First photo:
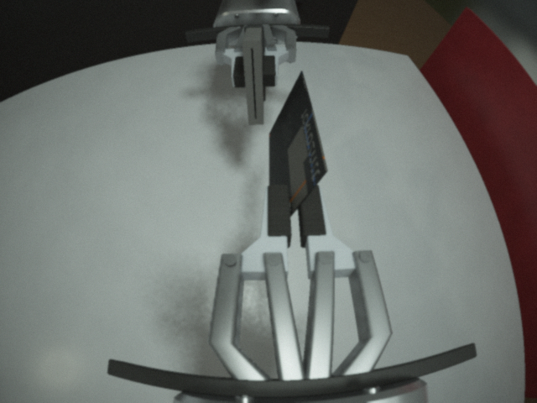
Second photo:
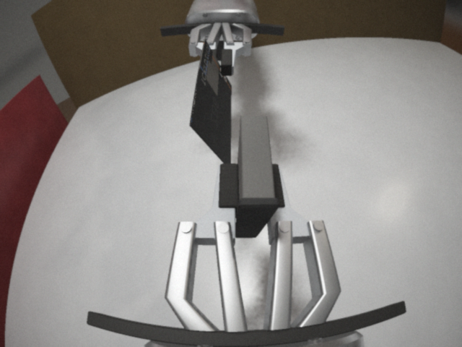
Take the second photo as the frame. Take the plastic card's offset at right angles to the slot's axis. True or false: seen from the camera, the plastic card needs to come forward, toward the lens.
True
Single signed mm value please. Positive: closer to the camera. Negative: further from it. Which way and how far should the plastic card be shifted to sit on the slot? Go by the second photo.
10.2
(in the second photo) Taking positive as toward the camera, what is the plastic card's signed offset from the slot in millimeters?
-10.2 mm
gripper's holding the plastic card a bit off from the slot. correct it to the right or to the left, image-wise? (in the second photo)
to the right
